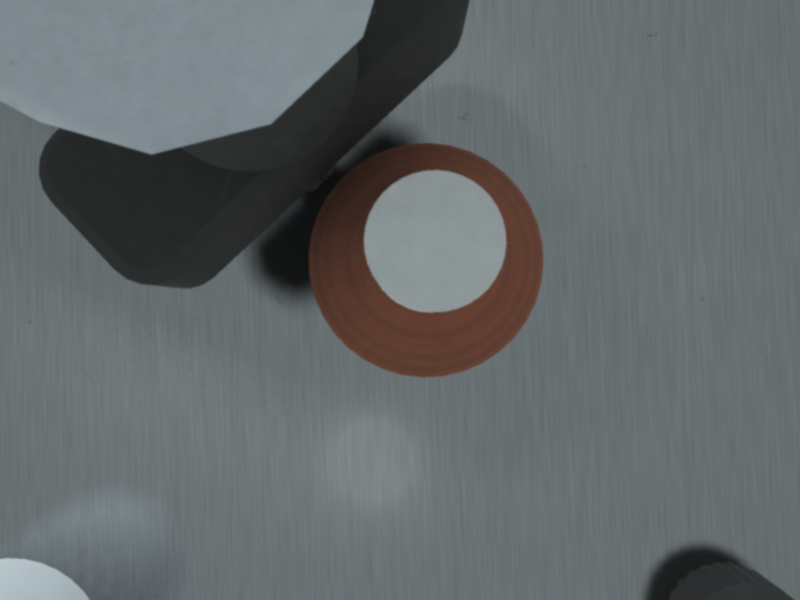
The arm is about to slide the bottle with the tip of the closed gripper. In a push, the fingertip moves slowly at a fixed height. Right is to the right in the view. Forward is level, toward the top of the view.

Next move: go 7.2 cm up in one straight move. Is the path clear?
Yes.
